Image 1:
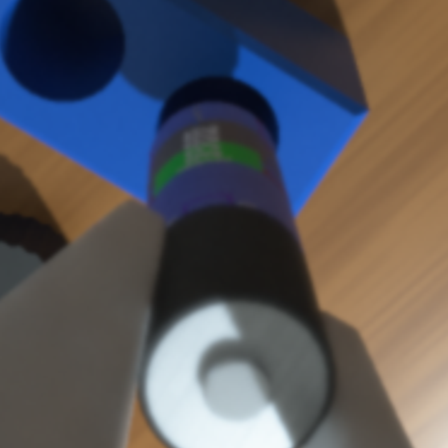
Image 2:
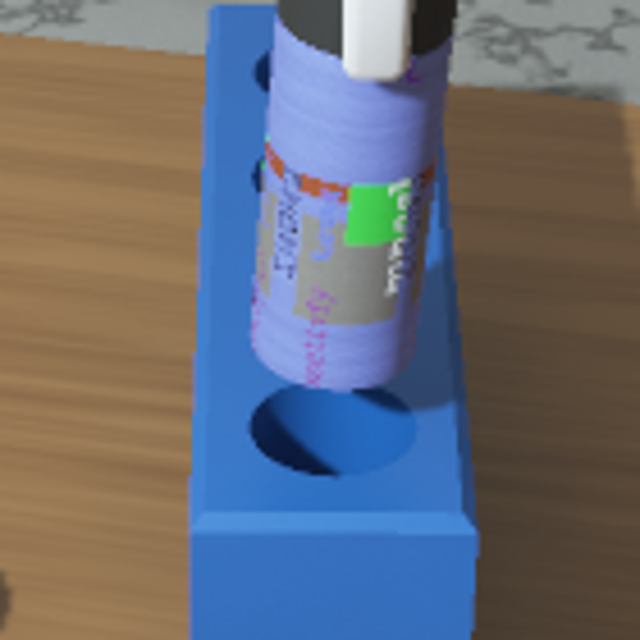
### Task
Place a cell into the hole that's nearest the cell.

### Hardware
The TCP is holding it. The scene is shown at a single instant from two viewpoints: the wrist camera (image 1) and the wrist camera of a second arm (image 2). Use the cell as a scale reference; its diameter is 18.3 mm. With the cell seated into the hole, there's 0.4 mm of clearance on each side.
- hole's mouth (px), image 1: [217, 135]
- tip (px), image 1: [212, 162]
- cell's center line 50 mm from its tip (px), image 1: [229, 314]
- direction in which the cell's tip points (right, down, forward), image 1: [-0.05, -0.26, 0.96]
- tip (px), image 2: [332, 342]
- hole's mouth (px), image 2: [333, 426]
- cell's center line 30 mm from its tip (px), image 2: [355, 112]
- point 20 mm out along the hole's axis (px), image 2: [337, 277]
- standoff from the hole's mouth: 12 mm
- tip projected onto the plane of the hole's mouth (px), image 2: [330, 426]
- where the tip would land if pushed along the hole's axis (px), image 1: [215, 137]

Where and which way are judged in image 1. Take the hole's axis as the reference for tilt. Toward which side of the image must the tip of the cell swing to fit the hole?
Right

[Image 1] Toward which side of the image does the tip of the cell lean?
Left

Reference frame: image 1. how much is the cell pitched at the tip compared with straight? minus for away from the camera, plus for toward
-2.0°

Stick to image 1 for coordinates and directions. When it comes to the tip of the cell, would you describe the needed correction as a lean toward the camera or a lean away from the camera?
Toward
